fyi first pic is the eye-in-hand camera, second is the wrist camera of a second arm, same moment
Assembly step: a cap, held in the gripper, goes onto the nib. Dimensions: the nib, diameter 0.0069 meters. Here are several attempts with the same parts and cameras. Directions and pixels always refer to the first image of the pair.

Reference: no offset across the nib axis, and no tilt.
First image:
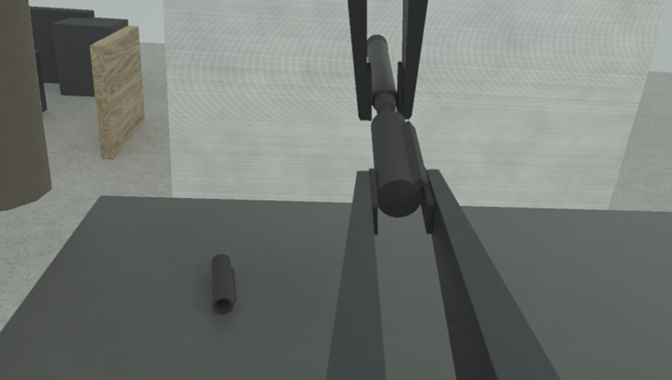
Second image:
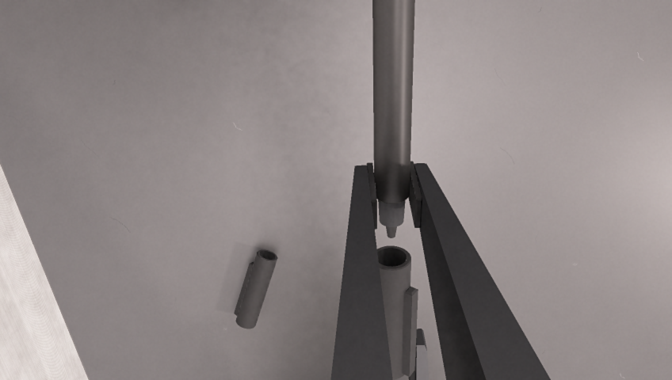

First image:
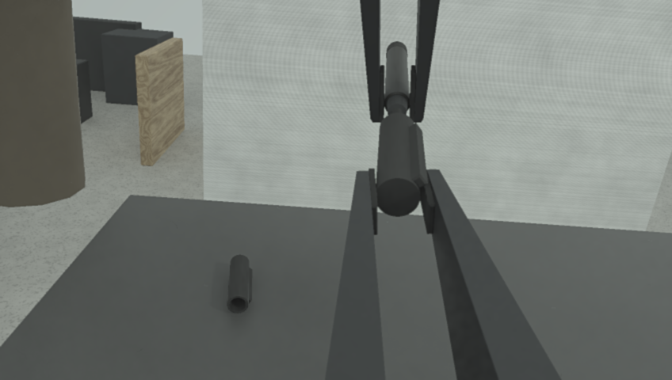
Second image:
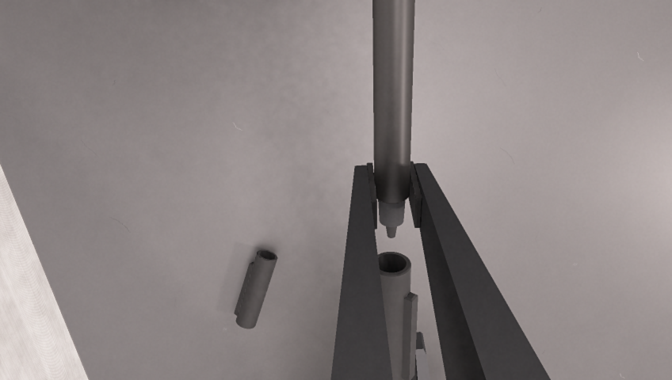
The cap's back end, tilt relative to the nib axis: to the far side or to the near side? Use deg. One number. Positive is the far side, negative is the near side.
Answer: 0
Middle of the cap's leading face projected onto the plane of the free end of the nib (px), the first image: (397, 117)
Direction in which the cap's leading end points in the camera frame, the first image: [0.10, -0.49, 0.87]
